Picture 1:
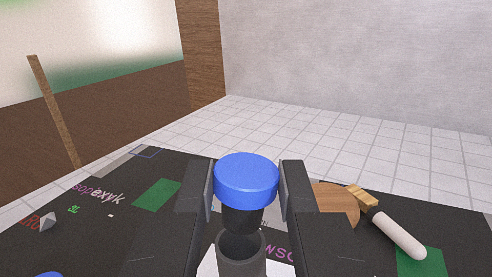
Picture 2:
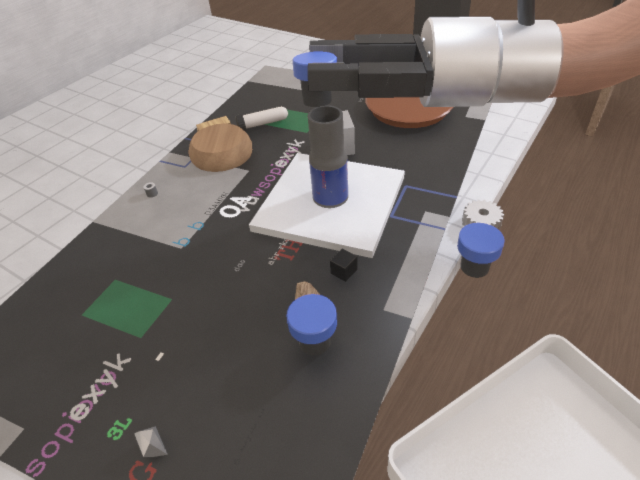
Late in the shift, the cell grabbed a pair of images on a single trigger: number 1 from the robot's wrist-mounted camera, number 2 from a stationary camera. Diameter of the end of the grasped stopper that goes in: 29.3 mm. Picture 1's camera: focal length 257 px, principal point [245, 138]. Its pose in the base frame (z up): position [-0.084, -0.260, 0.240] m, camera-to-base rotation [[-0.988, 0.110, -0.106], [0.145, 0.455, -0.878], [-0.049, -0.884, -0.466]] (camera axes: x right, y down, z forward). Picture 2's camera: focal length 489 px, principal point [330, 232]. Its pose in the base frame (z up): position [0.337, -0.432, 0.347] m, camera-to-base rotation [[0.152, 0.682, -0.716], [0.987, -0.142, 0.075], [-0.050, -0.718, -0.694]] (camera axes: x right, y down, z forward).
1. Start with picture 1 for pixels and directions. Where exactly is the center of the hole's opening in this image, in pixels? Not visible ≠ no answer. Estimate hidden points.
[240, 241]
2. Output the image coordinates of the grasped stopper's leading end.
[241, 219]
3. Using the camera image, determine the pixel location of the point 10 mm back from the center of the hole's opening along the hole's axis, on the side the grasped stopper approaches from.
[239, 230]
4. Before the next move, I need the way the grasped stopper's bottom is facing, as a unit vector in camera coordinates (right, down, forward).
[-0.09, 0.88, 0.47]
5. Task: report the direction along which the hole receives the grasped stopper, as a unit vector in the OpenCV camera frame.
[0.05, 0.88, 0.47]
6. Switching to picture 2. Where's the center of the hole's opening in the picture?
[325, 114]
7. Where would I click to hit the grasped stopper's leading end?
[317, 101]
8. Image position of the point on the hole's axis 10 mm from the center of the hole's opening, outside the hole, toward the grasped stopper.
[324, 105]
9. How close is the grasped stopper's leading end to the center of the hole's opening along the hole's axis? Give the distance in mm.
13 mm
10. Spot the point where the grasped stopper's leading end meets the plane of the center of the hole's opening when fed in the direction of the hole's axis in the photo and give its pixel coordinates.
[318, 113]
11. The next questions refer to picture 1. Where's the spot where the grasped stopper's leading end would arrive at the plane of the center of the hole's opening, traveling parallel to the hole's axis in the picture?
[242, 233]
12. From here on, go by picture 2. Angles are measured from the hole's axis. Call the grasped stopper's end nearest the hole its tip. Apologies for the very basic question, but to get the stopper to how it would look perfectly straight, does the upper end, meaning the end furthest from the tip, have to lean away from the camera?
No
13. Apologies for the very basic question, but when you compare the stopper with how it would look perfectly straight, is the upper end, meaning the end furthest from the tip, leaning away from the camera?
Yes
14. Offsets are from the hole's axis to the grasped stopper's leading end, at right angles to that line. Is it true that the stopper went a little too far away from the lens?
Yes
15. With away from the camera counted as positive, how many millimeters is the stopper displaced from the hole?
2 mm
